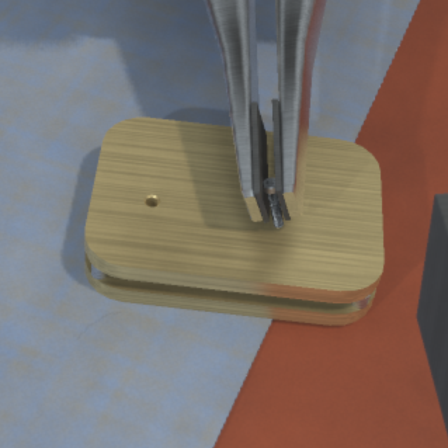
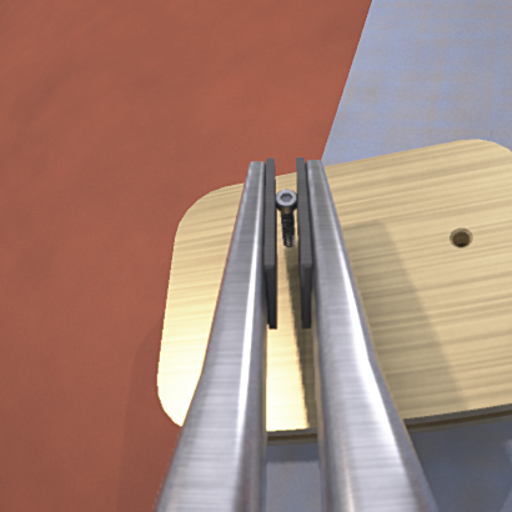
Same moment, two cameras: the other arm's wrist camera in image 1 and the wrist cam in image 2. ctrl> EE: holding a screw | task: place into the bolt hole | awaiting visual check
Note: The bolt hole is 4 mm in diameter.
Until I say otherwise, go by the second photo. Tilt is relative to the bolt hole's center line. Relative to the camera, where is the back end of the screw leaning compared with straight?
Toward the camera
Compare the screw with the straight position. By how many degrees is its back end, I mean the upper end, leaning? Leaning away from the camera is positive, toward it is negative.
-3.5°
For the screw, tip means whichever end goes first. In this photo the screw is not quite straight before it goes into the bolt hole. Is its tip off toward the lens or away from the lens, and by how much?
Away from the lens, 3.5°
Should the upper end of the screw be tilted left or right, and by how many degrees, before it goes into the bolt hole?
Left, 15.6 degrees
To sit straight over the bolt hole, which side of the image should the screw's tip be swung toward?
Right
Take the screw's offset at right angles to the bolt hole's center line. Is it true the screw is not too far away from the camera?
No
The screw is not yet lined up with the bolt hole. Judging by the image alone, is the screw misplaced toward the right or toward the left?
Toward the left
